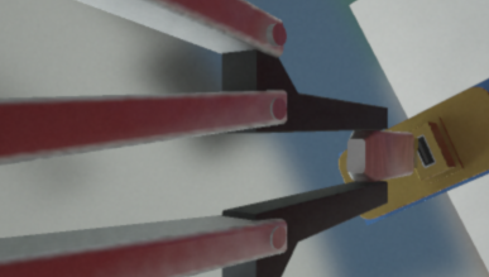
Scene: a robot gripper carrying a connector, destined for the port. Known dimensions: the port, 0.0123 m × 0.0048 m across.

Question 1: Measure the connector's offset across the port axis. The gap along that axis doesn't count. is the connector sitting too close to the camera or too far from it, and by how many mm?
too far from the camera, 1.3 mm

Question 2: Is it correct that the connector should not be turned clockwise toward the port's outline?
Yes
